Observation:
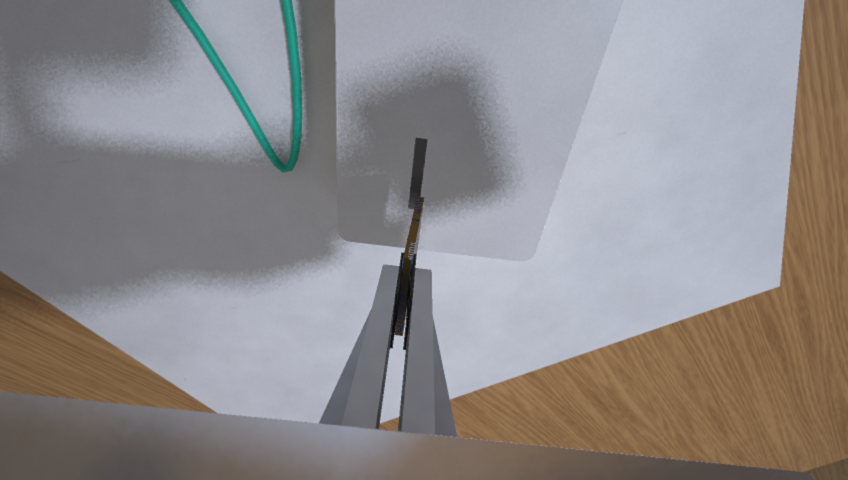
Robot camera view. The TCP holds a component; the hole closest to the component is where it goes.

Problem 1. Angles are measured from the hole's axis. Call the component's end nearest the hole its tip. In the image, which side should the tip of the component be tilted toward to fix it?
Left
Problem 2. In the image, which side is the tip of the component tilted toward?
Right
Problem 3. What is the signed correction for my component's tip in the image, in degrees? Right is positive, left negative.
-2.9°
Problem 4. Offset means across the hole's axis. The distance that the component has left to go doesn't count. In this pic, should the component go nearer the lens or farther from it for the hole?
Nearer
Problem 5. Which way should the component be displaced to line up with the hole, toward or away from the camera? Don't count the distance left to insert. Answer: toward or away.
toward
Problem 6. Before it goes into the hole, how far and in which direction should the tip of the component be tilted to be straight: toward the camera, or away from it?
3.0° toward the camera
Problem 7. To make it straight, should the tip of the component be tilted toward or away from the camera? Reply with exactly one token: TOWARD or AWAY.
TOWARD
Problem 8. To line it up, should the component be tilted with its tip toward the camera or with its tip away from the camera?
Tilt it 3.0° with its tip toward the camera.
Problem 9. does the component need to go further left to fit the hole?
yes
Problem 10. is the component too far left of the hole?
no
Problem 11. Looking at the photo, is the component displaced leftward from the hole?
No
